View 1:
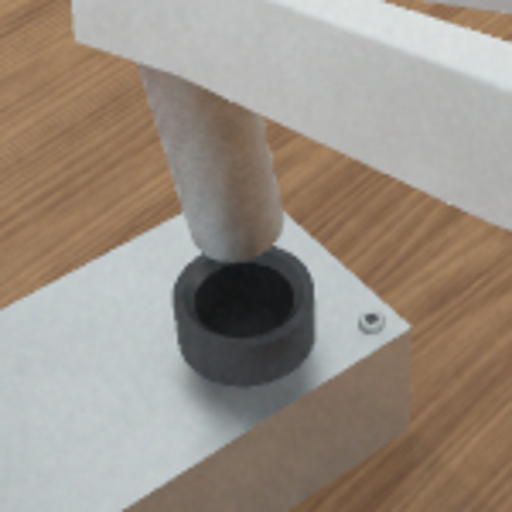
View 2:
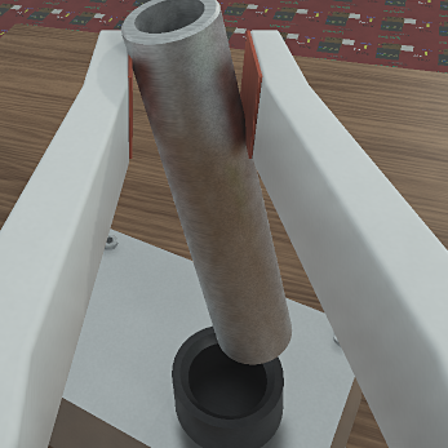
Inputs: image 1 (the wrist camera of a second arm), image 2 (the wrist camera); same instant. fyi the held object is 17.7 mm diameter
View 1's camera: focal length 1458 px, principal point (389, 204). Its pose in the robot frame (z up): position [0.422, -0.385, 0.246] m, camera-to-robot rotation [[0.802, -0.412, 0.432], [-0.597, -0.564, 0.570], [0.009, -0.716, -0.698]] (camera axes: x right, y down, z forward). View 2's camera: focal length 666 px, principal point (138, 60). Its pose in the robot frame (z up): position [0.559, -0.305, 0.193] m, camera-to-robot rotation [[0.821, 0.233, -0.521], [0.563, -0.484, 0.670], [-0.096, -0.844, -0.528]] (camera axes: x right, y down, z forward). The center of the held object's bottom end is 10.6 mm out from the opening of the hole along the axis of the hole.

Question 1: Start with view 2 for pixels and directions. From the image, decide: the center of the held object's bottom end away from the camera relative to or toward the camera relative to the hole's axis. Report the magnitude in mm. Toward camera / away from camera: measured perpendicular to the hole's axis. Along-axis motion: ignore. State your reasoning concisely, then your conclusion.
View 2: leading end at (253, 330), hole at (227, 373)
View 1: leading end at (237, 223), hole at (243, 292)
Let g be the gap along the axis, d the offset away from view 2's camera, and s the offset to the right in view 2
s ≈ 6.5 mm
In view 2 it looks 9.1 mm out along the axis: 0.54 g + 0.84 d - 0.03 s = 9.1
In view 1 it looks 0.0 mm across the axis (right is positive): -0.84 d + 0.54 s = 0.0
Solving: g = 10.7 mm, d = 4.2 mm
=> away, 4.2 mm
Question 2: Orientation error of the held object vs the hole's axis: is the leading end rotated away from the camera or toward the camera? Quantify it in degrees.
toward, 1°
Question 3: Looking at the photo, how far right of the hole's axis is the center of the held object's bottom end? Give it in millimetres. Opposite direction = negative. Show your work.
Leading end at (253, 330), hole at (227, 373)
Gap along the axis ≈ 10.6 mm
Pushed straight in, it lands at (254, 358)
Its miss has a component of 27.3 px right
Scale that way ≈ 4.21 px/mm
Offset = 27.3 / 4.21 = 6.5 mm
=> 6.5
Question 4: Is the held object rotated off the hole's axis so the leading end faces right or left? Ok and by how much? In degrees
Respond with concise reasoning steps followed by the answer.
Leading end at (253, 330)
50 mm back along its center line: (210, 168)
If it were straight, that would be at (252, 168)
The difference has a component of 42.4 px left
At about 5.14 px/mm, that's 42.4 / 5.14 = 8.2 mm
Its top leans asin(8.2 / 50) = 9° that way, so its leading end points right
=> right, 9°
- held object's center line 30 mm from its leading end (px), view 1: (208, 116)
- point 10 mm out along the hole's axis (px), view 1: (240, 255)
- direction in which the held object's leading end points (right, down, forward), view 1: [0.08, 0.61, 0.79]
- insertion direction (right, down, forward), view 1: [-0.01, 0.72, 0.70]
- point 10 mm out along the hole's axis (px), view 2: (226, 347)
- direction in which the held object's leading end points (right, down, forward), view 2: [0.26, 0.84, 0.48]
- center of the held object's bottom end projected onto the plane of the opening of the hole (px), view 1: (240, 262)
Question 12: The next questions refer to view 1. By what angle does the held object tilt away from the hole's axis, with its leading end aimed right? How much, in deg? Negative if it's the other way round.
6
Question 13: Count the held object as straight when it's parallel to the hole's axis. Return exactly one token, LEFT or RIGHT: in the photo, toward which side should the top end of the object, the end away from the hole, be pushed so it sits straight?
RIGHT
